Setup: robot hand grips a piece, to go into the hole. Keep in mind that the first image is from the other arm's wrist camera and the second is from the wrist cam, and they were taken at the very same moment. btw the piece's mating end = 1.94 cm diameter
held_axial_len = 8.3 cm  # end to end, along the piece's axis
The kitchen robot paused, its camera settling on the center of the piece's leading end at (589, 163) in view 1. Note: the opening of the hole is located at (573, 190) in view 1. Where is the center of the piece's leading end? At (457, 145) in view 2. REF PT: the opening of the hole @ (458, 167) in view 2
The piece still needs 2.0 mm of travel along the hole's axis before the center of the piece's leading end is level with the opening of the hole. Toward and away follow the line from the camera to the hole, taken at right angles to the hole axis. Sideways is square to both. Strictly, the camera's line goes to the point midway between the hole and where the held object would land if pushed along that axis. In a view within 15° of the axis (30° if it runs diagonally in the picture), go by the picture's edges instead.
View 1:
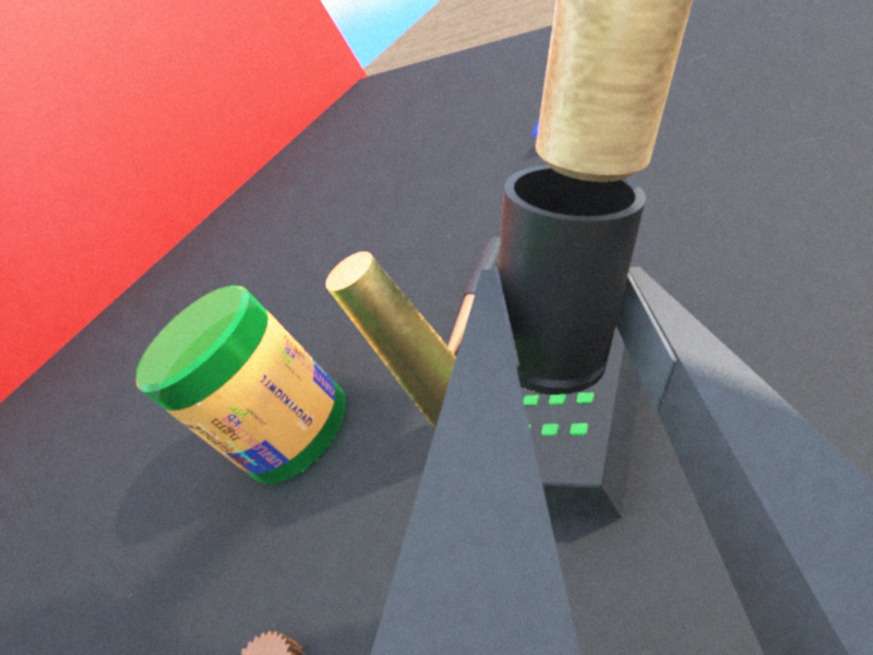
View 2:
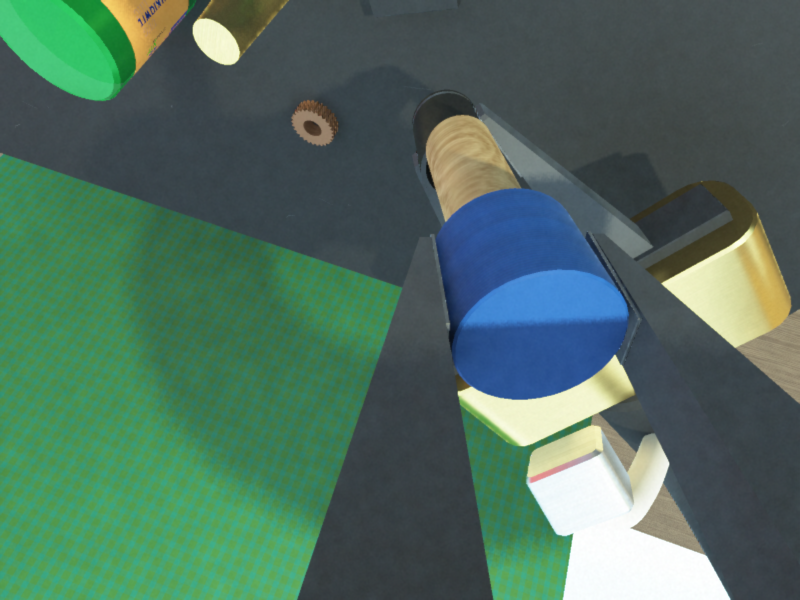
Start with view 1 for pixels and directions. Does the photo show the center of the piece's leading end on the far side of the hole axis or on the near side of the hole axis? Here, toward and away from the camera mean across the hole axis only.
Far side

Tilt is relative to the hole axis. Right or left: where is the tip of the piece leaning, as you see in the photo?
left

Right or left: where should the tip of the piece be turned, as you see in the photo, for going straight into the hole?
right
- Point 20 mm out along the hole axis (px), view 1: (593, 61)
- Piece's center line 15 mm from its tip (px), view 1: (608, 72)
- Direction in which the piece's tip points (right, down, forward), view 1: [-0.03, 0.79, 0.61]
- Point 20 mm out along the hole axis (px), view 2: (468, 199)
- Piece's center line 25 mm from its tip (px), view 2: (474, 185)
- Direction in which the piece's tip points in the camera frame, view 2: [-0.09, -0.63, 0.77]
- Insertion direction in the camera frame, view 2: [-0.05, -0.64, 0.77]
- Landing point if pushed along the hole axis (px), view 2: (456, 142)
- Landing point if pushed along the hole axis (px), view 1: (587, 174)

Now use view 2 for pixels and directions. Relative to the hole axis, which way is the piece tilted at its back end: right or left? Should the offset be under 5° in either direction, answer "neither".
neither
